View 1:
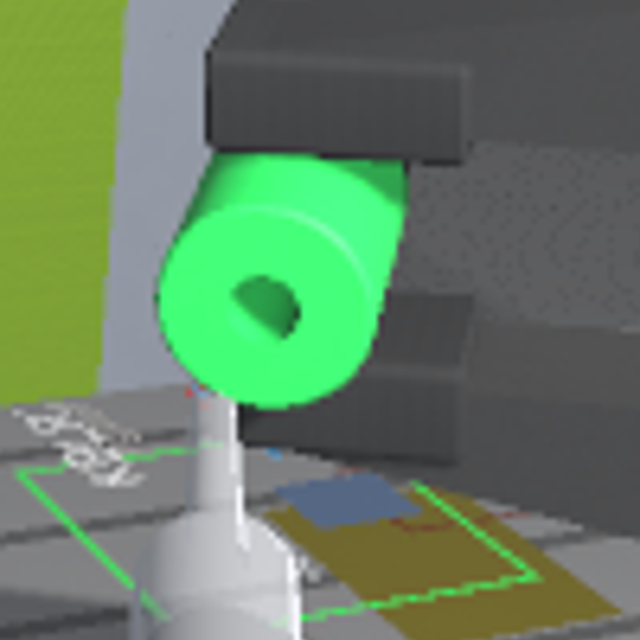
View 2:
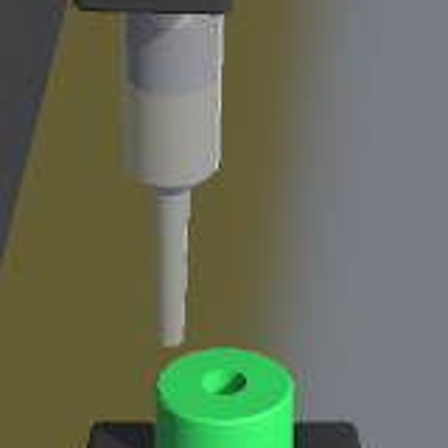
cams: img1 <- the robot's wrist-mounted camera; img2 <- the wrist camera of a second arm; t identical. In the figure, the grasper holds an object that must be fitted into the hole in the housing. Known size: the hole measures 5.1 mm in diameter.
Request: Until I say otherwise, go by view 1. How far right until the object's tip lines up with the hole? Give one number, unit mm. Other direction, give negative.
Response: 0.8
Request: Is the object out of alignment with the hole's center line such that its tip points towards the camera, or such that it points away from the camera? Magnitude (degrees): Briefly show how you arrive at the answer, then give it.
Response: Tip at (213, 413)
20 mm back along its center line: (215, 560)
If it were straight, that would be at (156, 565)
The difference has a component of 23.3 px towards the camera
At about 14.22 px/mm, that's 23.3 / 14.22 = 1.6 mm
Its back end leans asin(1.6 / 20) = 5° that way, so its tip points away from the camera
=> Away, 5°
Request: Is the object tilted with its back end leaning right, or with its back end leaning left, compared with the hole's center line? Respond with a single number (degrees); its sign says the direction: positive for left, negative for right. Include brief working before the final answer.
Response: Tip at (213, 413)
20 mm back along its center line: (215, 560)
If it were straight, that would be at (156, 565)
The difference has a component of 52.8 px right
At about 16.49 px/mm, that's 52.8 / 16.49 = 3.2 mm
Its back end leans asin(3.2 / 20) = 9° that way, so its tip points left
=> -9
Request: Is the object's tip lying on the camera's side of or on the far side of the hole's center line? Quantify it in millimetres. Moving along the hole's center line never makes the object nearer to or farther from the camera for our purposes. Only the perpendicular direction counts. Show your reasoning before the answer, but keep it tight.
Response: View 1: tip at (213, 413), hole at (263, 310)
View 2: tip at (169, 337), hole at (224, 382)
Let g be the gap along the axis, d the offset away from view 1's camera, and s the offset to the right in view 1
s ≈ -0.8 mm
In view 1 it looks 7.7 mm out along the axis: 0.45 g + 0.89 d = 7.7
In view 2 it looks 4.8 mm out along the axis: 0.85 g + 0.17 d - 0.49 s = 4.8
Solving: g = 3.8 mm, d = 6.7 mm
=> Far side, 6.7 mm
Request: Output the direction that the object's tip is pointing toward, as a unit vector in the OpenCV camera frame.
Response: [0.00, -0.28, 0.96]
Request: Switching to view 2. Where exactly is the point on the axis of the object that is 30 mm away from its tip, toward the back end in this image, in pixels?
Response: (171, 101)
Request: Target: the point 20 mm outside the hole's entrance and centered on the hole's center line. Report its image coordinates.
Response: (224, 214)
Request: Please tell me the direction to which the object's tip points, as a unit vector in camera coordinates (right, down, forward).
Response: [-0.03, 0.90, 0.44]
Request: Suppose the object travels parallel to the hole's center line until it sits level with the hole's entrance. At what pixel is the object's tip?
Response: (170, 368)
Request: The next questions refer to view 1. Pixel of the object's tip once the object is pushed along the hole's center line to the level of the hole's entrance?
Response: (222, 387)
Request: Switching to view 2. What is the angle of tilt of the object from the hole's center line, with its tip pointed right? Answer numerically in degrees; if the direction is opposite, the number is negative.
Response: -1
